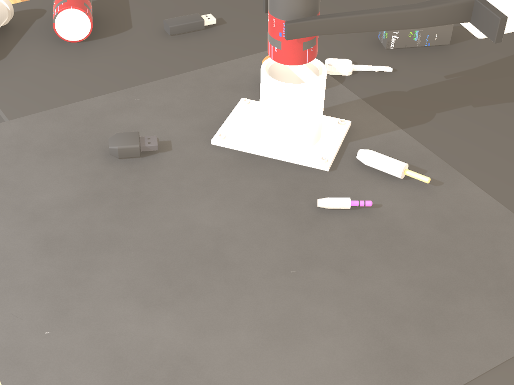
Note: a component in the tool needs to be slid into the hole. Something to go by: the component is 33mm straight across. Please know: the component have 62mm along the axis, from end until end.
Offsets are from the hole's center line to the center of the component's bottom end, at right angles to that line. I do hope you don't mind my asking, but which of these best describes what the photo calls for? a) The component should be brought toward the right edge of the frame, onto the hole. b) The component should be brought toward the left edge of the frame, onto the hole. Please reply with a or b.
a
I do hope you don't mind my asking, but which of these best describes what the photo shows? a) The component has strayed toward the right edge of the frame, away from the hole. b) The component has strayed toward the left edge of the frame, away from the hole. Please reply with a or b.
b
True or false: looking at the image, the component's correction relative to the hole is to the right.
True
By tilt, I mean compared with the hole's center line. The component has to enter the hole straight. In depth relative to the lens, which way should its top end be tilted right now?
Away from the lens
